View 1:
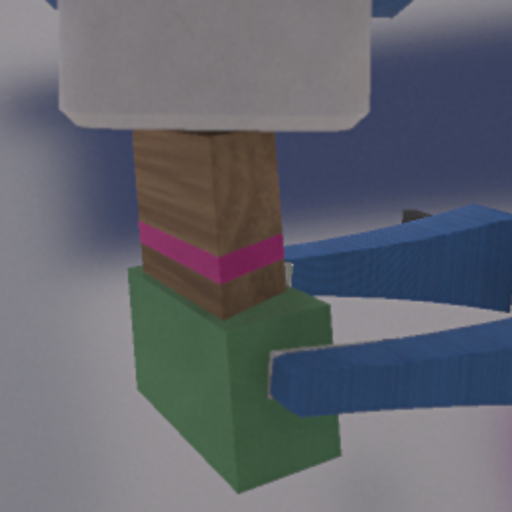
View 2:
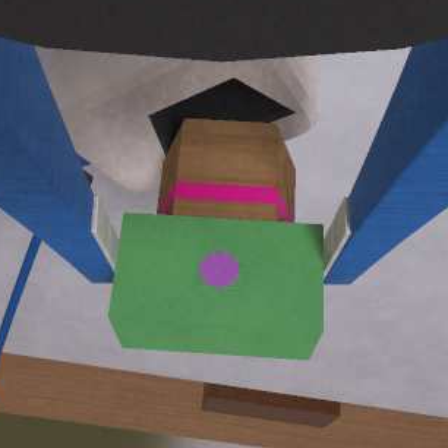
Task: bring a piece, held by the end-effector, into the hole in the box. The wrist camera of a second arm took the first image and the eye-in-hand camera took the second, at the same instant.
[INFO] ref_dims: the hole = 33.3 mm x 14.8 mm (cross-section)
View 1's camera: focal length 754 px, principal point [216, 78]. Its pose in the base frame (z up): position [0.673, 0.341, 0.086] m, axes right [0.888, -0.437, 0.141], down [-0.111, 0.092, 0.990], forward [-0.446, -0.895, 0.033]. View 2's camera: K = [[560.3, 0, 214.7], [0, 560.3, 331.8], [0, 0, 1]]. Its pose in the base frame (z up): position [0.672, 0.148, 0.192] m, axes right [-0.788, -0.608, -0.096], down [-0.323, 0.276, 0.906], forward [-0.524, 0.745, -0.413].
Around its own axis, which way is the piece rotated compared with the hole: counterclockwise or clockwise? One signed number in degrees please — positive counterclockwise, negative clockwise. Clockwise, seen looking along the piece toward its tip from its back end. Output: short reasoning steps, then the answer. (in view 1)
Across its tip, its midline runs from [167, 131] to [241, 122]
Matched to the hole, that would run from [165, 129] to [245, 123]
So it's rolled about 32° clockwise
Final answer: -32

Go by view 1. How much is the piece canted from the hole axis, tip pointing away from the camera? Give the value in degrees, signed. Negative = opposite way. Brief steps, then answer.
Tip at [205, 126]
30 mm back along its center line: [219, 304]
If it were straight, that would be at [205, 303]
The difference has a component of 2.0 px toward the camera
At about 2.14 px/mm, that's 2.0 / 2.14 = 0.9 mm
Its back end leans asin(0.9 / 30) = 2° that way, so its tip points away from the camera
Final answer: 2

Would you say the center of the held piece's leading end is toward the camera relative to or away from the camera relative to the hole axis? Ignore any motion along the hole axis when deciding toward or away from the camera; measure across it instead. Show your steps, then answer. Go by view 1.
View 1: tip at [205, 126], hole at [229, 101]
View 2: tip at [230, 141], hole at [209, 119]
Let g be the gap along the axis, d the offset away from view 1's camera, and s the offset to the right in view 1
s ≈ -4.0 mm
In view 1 it looks 4.2 mm out along the axis: 1.0 g - 0.09 d = 4.2
In view 2 it looks 4.9 mm across the axis (right is positive): 0.89 d - 0.47 s = 4.9
Solving: g = 4.5 mm, d = 3.4 mm
Final answer: away
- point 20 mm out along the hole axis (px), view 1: [229, 223]
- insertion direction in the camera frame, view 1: [0.00, -1.00, -0.06]
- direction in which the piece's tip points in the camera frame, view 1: [-0.08, -1.00, -0.03]
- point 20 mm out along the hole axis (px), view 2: [208, 194]
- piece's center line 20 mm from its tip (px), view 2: [224, 214]
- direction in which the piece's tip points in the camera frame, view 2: [0.07, -0.93, 0.36]
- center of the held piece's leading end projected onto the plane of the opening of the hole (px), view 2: [230, 125]
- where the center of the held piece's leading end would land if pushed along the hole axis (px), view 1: [205, 99]

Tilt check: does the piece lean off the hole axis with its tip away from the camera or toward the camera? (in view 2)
away

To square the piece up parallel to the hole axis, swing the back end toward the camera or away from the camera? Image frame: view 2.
away
